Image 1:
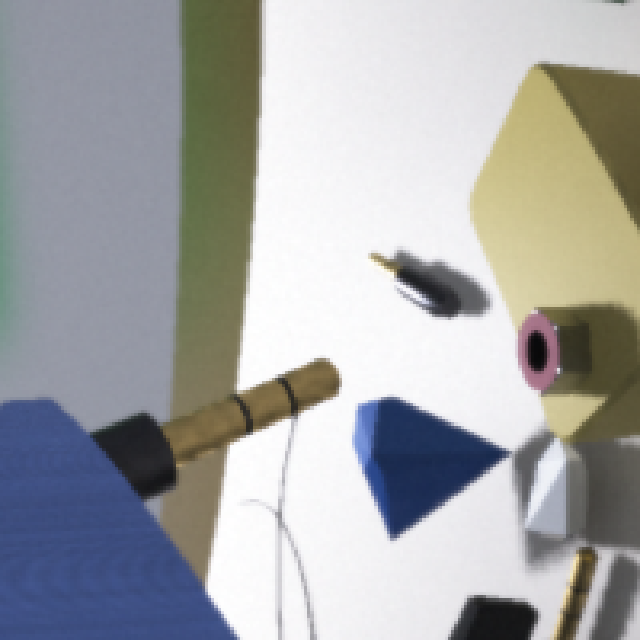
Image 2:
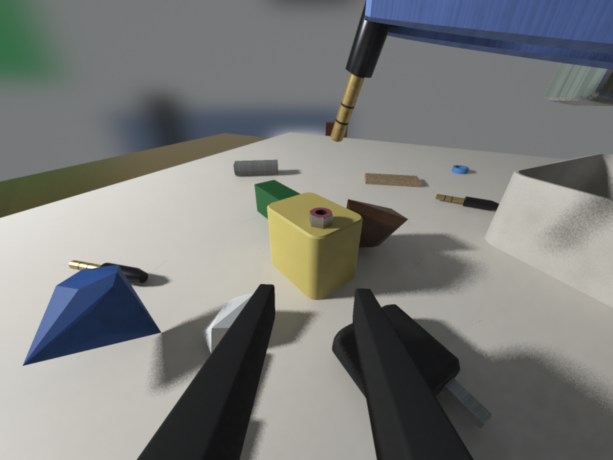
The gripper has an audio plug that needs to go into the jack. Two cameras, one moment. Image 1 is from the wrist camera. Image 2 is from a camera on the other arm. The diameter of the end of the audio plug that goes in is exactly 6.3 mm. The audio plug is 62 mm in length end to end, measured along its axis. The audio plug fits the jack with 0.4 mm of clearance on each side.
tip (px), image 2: x=336, y=139
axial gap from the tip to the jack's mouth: 41.3 mm
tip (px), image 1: x=333, y=374
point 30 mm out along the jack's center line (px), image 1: x=384, y=359
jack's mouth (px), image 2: x=321, y=212
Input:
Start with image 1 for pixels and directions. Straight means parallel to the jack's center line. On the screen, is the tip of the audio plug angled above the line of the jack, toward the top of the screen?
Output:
Yes
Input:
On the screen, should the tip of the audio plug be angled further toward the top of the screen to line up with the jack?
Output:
No
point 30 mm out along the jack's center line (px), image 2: x=323, y=161
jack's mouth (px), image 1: x=537, y=351
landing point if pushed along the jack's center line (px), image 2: x=331, y=213
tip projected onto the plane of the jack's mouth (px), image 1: x=556, y=363
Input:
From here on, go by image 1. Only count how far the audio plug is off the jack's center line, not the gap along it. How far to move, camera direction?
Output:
5.7 mm away from the camera.
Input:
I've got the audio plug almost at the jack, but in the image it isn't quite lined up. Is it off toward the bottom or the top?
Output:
bottom
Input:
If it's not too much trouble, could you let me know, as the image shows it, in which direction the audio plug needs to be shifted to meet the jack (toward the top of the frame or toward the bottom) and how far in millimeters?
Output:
Toward the top of the frame, 1.9 mm
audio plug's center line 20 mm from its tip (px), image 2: x=350, y=97
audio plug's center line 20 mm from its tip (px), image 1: x=220, y=424
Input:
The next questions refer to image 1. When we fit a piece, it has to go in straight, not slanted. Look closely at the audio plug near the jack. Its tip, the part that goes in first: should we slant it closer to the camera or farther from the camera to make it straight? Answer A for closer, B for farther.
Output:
A
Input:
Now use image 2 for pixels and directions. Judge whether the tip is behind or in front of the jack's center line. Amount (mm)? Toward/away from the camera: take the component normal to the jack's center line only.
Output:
0.5 mm in front
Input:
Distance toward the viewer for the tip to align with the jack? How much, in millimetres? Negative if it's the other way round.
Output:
-0.5
